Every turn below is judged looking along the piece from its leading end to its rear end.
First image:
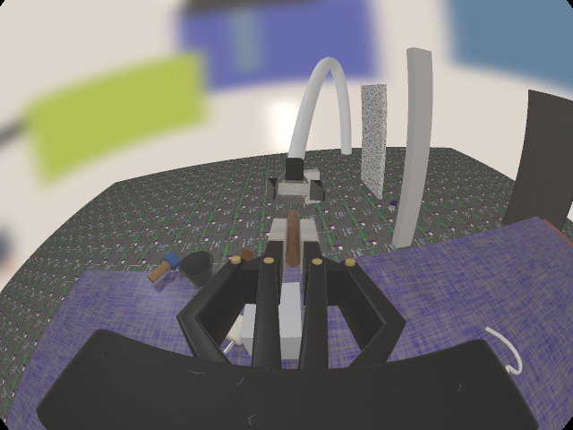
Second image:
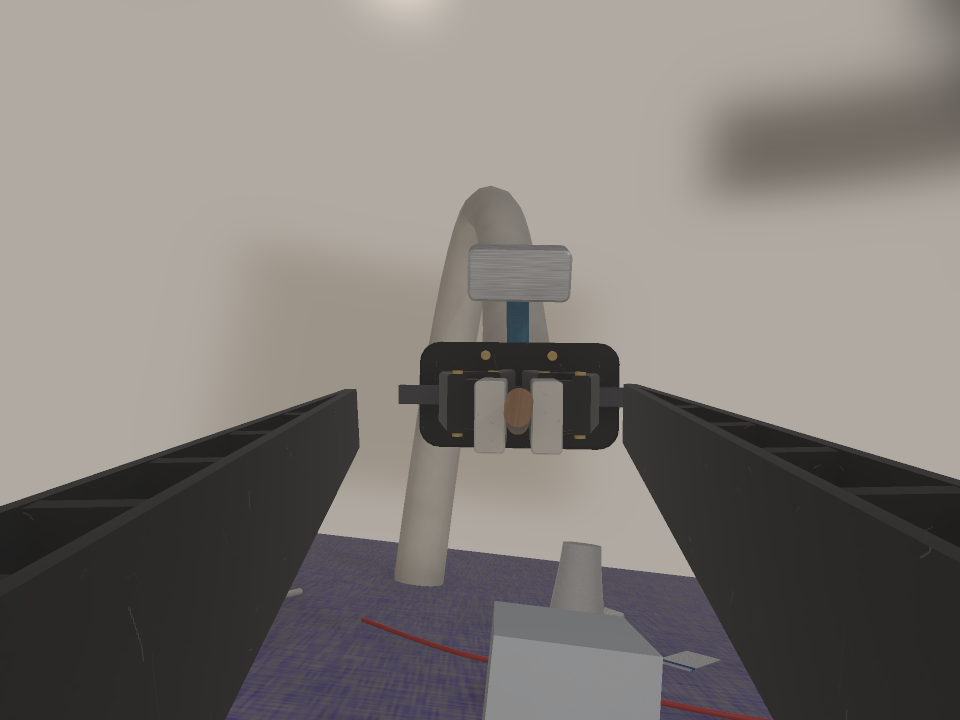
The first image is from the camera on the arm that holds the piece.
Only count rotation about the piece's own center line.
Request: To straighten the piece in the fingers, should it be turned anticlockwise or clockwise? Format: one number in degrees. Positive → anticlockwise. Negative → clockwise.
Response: 8
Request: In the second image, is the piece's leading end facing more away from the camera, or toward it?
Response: toward
